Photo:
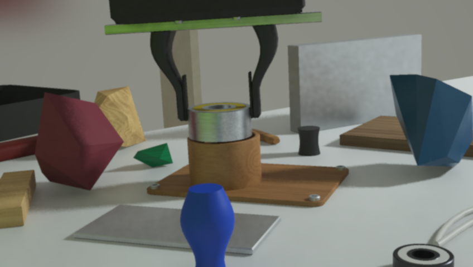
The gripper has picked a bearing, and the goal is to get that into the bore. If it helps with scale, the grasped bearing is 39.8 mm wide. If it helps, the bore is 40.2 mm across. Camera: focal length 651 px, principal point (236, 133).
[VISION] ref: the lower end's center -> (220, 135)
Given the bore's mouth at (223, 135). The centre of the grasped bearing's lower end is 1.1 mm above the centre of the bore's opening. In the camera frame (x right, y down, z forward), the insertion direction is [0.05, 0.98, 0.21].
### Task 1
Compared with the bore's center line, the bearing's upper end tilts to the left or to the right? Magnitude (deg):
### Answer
Right, 1°

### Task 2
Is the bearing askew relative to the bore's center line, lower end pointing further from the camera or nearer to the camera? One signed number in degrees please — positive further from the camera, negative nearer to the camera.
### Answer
0

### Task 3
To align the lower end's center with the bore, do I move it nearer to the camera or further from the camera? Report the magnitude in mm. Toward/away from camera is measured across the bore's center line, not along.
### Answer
Hard to tell from this view: probably between 9.0 mm nearer and 5.0 mm further. I'd look again from closer, or from another side.

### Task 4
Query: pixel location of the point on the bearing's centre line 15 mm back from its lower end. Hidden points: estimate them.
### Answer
(219, 111)

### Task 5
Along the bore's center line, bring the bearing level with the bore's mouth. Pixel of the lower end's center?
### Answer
(220, 136)
